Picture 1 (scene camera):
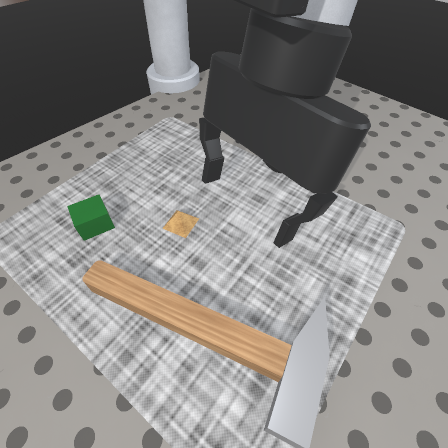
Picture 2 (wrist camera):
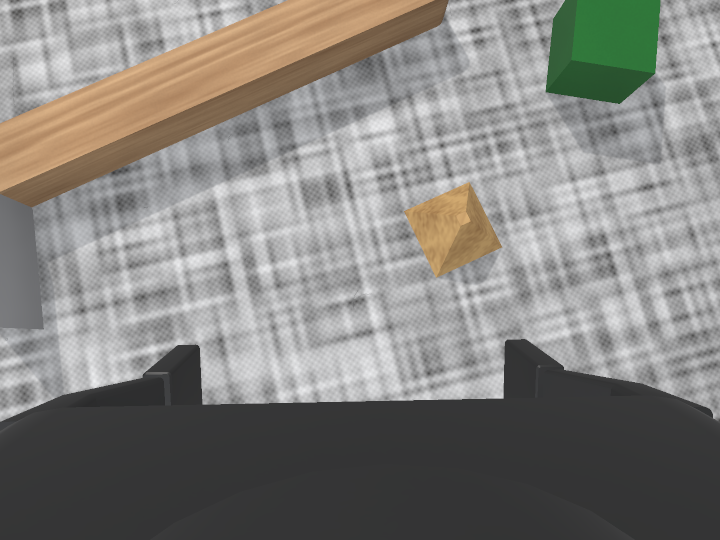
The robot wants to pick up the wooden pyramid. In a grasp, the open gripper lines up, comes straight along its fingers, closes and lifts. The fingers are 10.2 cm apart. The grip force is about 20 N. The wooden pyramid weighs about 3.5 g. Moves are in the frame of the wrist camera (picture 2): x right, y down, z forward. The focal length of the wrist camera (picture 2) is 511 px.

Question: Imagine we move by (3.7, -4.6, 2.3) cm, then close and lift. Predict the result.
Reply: It slips out of the fingers as they lift.

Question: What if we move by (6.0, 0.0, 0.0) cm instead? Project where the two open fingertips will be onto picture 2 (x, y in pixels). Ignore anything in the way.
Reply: (379, 376) and (678, 370)

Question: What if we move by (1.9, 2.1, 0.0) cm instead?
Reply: (258, 440) and (559, 433)

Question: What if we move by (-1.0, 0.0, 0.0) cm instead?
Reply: (172, 376) and (474, 370)
